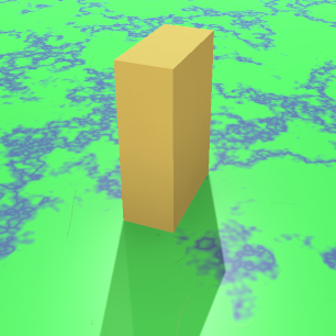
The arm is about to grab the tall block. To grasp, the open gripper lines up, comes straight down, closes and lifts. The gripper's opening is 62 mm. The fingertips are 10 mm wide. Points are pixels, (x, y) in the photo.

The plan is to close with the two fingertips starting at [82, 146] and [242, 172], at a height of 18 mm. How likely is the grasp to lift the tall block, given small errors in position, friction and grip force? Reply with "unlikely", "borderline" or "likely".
likely
